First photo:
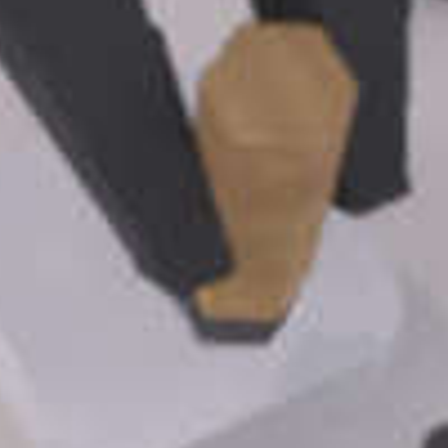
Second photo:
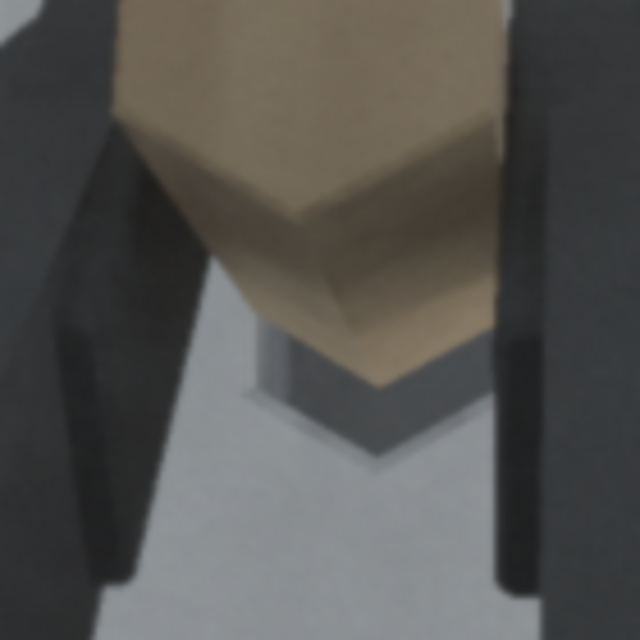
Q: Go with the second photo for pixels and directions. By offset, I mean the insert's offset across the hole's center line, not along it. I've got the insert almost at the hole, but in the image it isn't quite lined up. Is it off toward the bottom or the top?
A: top

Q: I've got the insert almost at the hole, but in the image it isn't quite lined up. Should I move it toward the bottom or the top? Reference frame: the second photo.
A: bottom

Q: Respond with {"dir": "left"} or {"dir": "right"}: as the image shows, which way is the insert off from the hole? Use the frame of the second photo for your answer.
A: {"dir": "right"}
